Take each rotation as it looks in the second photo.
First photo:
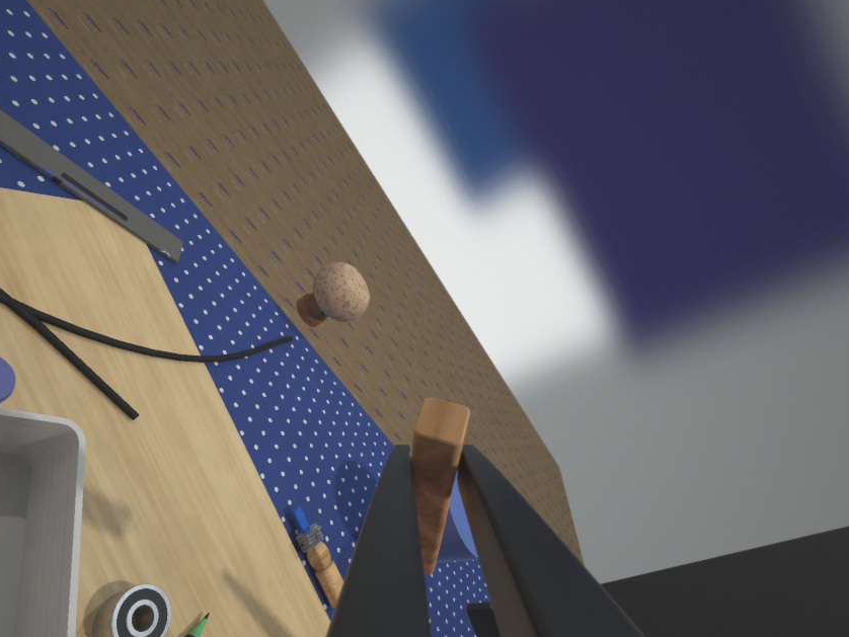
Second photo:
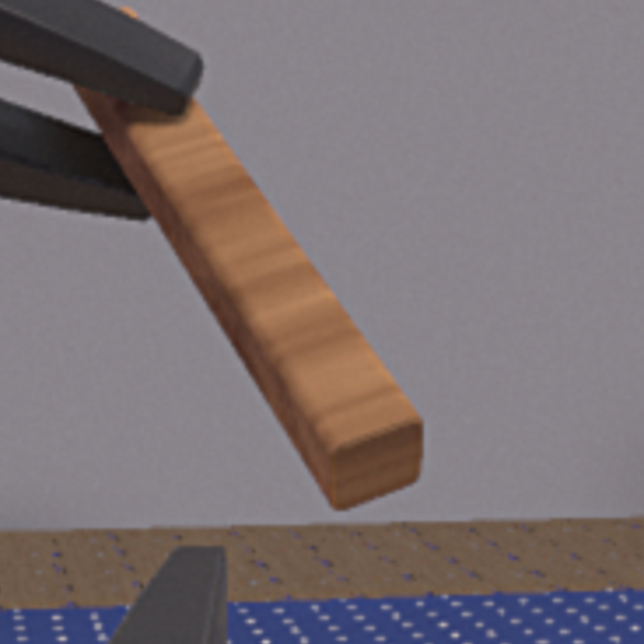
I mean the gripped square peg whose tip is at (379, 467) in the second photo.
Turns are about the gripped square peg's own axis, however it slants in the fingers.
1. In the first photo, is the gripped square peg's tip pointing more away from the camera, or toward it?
away
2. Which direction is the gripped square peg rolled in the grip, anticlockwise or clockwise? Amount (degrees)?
18° anticlockwise
